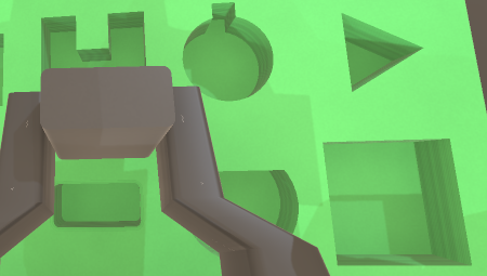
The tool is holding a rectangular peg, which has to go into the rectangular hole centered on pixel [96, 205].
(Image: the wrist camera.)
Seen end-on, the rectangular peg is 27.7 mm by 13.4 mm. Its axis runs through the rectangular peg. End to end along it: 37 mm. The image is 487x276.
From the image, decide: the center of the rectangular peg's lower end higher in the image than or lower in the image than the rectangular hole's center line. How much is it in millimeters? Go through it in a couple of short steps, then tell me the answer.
Leading end at [103, 136], rectangular hole at [96, 205]
Gap along the axis ≈ 10.9 mm
Pushed straight in, it lands at [106, 139]
Its miss has a component of 66.3 px up in the image
Scale that way ≈ 3.16 px/mm
Offset = 66.3 / 3.16 = 21.0 mm
Answer: 21.0 mm higher

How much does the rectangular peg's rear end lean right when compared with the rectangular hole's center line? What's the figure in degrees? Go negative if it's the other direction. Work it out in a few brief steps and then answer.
Leading end at [103, 136]
30 mm back along its center line: [106, 106]
If it were straight, that would be at [92, 125]
The difference has a component of 13.4 px right
At about 4.45 px/mm, that's 13.4 / 4.45 = 3.0 mm
Its rear end leans asin(3.0 / 30) = 6° that way, so its leading end points left
Answer: 6

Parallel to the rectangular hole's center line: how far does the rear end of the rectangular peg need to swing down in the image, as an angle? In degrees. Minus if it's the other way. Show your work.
Leading end at [103, 136]
30 mm back along its center line: [106, 106]
If it were straight, that would be at [92, 125]
The difference has a component of 19.1 px up in the image
At about 4.44 px/mm, that's 19.1 / 4.44 = 4.3 mm
Its rear end leans asin(4.3 / 30) = 8° that way, so its leading end points down in the image
Answer: 8
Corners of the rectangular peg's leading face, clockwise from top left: [57, 116], [148, 113], [151, 157], [57, 159]
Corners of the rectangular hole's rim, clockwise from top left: [52, 184], [139, 182], [141, 227], [53, 228]
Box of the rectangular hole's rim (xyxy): [52, 182, 141, 228]
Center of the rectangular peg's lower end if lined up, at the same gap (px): [92, 208]
